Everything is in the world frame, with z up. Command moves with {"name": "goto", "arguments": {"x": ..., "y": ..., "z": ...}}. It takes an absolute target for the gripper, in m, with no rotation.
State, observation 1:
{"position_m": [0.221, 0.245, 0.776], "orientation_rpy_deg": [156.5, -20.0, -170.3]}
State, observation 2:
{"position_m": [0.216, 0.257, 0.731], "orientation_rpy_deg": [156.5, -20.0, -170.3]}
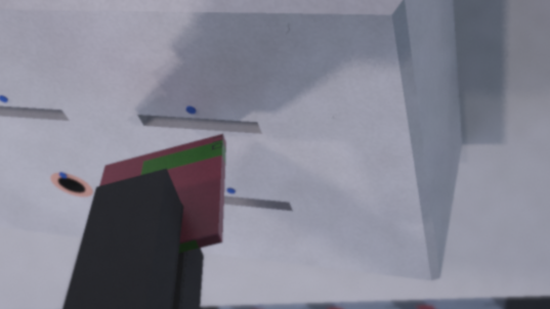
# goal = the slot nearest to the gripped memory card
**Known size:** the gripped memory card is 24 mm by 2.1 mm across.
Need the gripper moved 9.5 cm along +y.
{"name": "goto", "arguments": {"x": 0.216, "y": 0.352, "z": 0.731}}
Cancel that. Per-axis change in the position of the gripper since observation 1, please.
[-0.005, 0.012, -0.045]
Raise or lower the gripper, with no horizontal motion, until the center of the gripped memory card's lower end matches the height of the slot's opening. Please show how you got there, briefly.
Now at [0.216, 0.257, 0.731]
Move by [0.000, 0.000, -0.008]
x: 0.216 + 0.000 = 0.216
y: 0.257 + 0.000 = 0.257
z: 0.731 - 0.008 = 0.723
Final answer: {"name": "goto", "arguments": {"x": 0.216, "y": 0.257, "z": 0.723}}
